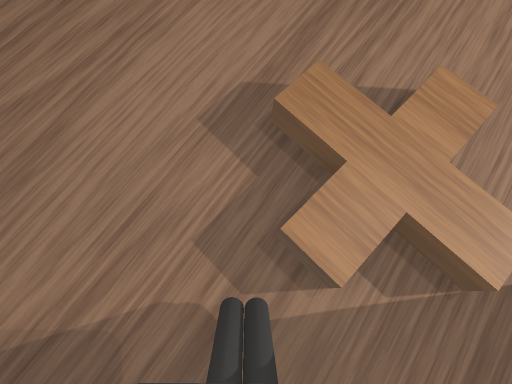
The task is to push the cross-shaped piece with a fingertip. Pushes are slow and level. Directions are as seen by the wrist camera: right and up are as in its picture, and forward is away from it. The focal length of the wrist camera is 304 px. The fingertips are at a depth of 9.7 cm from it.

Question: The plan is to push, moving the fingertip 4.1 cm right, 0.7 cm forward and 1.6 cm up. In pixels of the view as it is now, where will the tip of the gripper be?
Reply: (364, 267)

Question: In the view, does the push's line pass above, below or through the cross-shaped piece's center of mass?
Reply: Below it

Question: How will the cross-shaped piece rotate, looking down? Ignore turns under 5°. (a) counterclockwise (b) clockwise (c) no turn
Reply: a
